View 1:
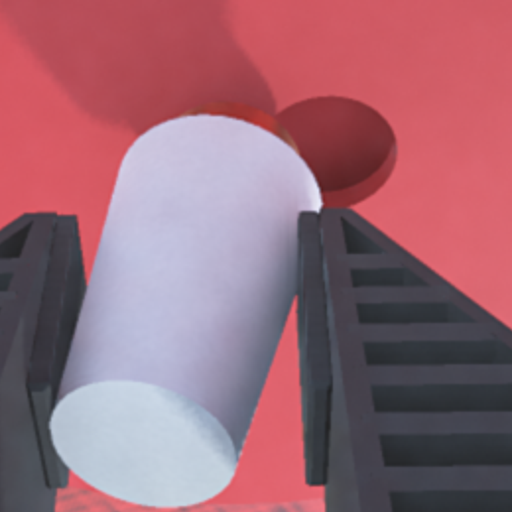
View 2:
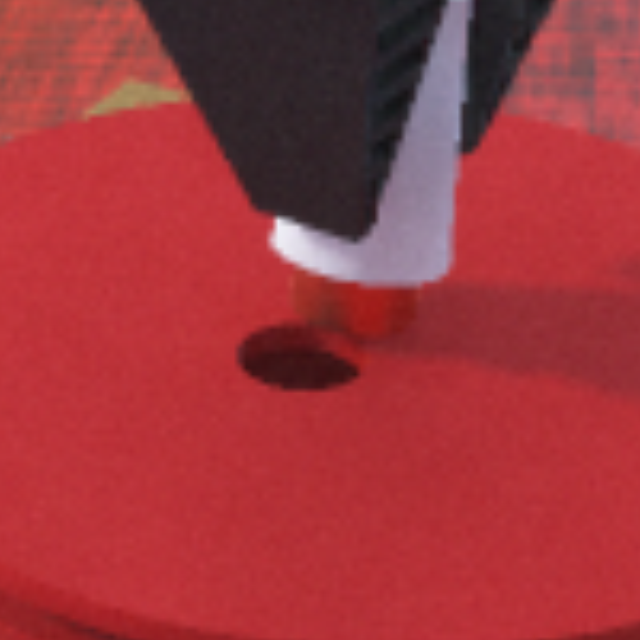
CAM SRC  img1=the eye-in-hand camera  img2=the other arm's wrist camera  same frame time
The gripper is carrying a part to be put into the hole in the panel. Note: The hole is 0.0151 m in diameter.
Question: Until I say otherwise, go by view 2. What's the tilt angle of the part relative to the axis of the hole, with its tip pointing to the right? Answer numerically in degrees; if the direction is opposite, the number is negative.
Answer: -5
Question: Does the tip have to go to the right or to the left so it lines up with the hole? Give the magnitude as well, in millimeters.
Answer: left, 5.5 mm
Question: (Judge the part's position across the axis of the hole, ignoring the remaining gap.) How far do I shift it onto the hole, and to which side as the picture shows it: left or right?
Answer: 5.5 mm to the left
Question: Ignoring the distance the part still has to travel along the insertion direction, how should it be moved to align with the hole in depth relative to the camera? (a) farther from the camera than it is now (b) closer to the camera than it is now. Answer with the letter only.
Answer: b
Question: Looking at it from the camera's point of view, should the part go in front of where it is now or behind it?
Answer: front
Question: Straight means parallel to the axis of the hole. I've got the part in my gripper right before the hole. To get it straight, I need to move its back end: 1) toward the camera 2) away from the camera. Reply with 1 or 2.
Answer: 1
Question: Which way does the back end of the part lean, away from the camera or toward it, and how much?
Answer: Away from the camera, 9 degrees.
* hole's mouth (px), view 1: [326, 155]
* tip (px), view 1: [232, 158]
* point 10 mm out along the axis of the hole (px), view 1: [332, 215]
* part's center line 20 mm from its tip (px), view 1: [192, 285]
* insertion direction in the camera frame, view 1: [0.00, -0.66, 0.75]
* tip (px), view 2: [351, 312]
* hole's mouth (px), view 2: [301, 356]
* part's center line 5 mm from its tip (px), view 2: [358, 272]
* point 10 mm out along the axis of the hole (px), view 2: [305, 280]
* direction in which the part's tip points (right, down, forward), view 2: [-0.17, 0.88, 0.44]
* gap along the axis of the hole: 1.4 mm
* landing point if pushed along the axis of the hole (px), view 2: [351, 323]
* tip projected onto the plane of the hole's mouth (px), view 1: [232, 150]
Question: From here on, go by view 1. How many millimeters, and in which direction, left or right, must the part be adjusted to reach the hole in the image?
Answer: 9.9 mm, right
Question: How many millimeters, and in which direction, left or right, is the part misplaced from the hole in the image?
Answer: 9.9 mm, left
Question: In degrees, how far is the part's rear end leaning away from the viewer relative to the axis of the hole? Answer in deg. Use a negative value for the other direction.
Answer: -1
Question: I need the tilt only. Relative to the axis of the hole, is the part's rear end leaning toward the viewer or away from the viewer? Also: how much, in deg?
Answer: toward, 1°
